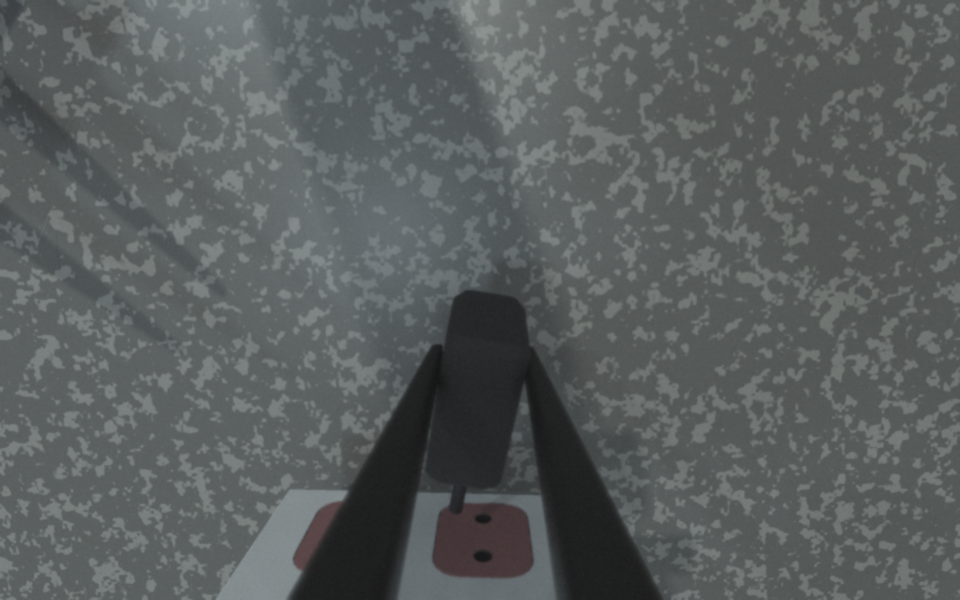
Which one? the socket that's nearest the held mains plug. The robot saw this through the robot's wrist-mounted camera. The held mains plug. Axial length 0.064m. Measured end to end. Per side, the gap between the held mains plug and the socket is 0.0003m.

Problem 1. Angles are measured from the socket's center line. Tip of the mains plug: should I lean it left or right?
Right.
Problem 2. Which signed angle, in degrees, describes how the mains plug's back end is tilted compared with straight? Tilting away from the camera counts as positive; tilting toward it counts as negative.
-12°
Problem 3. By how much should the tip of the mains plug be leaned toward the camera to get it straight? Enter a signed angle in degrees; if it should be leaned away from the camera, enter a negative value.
12°
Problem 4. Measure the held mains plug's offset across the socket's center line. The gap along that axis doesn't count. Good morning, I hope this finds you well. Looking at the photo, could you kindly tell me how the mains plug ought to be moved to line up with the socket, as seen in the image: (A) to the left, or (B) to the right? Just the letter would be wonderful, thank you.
B
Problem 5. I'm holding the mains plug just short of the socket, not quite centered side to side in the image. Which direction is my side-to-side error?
Leftward.
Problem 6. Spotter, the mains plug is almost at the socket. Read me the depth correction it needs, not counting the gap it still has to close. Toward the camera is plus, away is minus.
+8.3 mm
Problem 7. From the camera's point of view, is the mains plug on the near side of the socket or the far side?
The far side.
